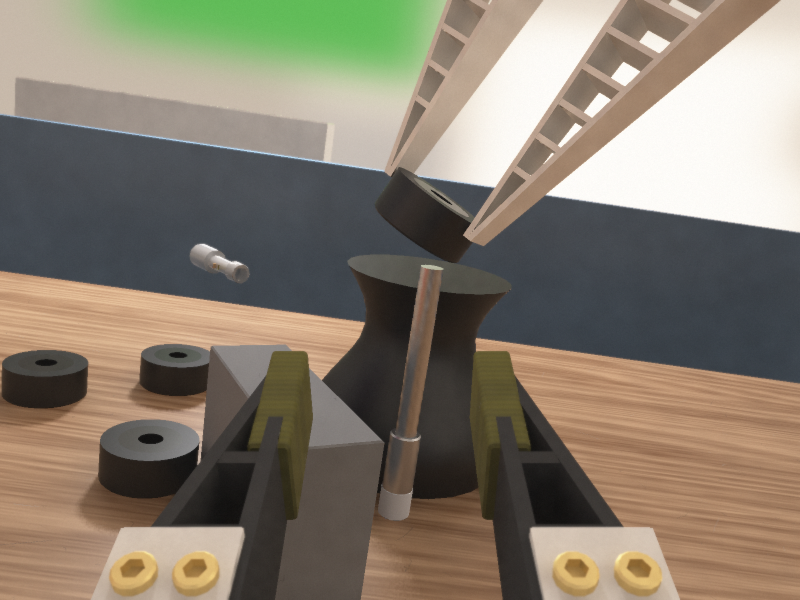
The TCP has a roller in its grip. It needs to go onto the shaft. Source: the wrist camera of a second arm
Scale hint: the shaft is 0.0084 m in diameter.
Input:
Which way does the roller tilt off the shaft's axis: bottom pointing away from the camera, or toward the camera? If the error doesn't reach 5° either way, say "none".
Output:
none
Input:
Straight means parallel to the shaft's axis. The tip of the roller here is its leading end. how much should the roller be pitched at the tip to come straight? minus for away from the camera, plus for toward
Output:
+2°
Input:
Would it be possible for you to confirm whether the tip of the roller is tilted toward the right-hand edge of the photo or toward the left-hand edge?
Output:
It is tilted toward the left-hand edge.
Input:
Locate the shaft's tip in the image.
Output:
(432, 267)
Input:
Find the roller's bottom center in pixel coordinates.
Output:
(415, 233)
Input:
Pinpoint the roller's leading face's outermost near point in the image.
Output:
(413, 242)
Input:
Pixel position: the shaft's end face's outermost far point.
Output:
(432, 265)
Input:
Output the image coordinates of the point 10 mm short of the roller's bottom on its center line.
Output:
(431, 211)
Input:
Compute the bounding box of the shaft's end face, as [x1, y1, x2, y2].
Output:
[420, 264, 443, 270]
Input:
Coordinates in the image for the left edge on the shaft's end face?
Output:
(420, 265)
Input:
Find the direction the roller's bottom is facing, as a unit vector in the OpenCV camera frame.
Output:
[-0.56, 0.79, 0.24]
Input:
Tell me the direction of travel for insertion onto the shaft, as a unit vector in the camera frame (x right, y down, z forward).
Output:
[-0.14, 0.96, 0.23]
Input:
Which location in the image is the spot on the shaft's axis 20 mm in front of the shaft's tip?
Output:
(440, 213)
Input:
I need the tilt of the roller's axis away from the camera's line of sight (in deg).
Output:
81
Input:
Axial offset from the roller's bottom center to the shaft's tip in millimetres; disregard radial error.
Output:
11 mm
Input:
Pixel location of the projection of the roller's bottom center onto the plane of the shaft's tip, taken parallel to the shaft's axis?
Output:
(411, 264)
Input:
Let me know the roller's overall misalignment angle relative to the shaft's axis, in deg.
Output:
26
